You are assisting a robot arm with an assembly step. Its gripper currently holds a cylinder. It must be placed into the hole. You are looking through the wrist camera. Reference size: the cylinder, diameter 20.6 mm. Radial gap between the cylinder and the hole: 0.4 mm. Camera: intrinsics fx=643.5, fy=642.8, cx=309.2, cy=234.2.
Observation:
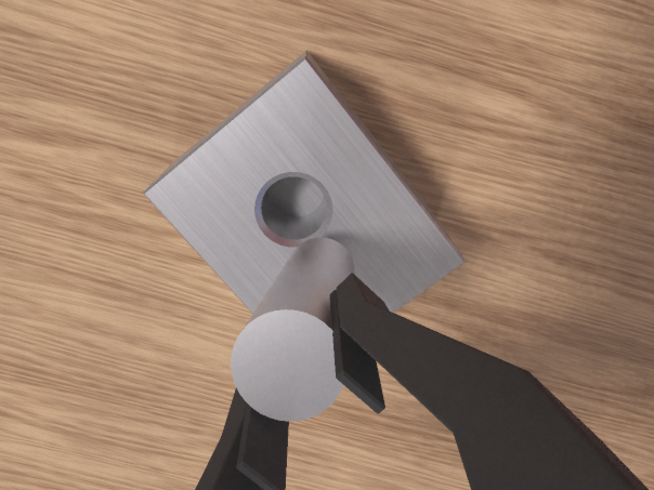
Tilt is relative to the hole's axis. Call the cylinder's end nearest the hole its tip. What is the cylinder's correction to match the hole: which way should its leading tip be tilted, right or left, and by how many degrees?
Left, 5.1 degrees
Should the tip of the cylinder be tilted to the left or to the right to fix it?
The tip should be tilted to the left.
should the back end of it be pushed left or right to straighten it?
right
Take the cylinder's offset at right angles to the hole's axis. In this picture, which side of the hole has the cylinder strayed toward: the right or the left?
It has strayed toward the right.
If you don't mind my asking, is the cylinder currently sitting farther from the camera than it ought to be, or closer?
farther
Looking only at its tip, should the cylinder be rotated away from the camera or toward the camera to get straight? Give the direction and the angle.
Toward the camera, 9.2°
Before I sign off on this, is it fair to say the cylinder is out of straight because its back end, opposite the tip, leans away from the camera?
No
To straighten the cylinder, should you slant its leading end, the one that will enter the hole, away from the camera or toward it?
toward
